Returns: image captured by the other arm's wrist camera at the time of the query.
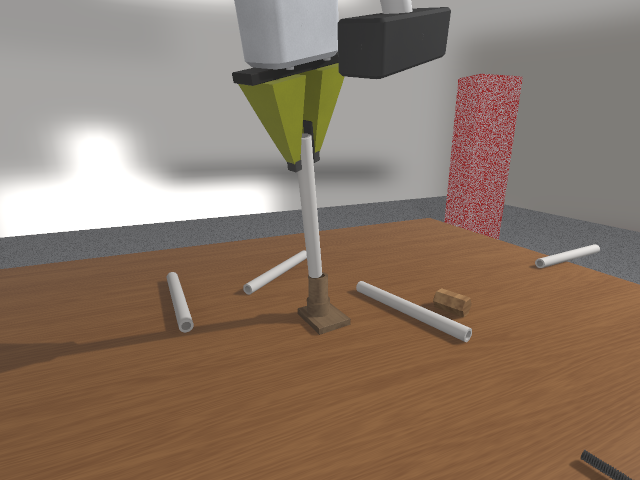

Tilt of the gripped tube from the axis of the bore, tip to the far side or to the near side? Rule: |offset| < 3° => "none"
far side
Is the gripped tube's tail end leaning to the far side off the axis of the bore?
no
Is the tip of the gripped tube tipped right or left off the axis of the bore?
right
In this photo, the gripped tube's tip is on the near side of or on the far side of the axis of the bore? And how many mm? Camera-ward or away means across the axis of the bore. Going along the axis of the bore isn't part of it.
Hard to tell from this view: probably between 6 mm to the near side and 5 mm to the far side. I'd look again from closer, or from another side.
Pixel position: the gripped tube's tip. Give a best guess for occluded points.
[315, 273]
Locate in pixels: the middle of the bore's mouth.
[318, 275]
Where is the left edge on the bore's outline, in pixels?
[311, 275]
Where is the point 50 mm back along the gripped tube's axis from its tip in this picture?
[311, 229]
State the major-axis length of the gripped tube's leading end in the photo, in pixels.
14 px
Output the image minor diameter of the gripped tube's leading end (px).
9 px
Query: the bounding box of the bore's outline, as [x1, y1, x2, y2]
[311, 272, 324, 278]
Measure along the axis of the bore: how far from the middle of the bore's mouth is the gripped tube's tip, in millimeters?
3 mm
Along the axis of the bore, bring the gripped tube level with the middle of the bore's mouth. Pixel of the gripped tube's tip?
[315, 276]
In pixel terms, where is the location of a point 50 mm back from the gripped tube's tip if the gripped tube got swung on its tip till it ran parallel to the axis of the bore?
[314, 222]
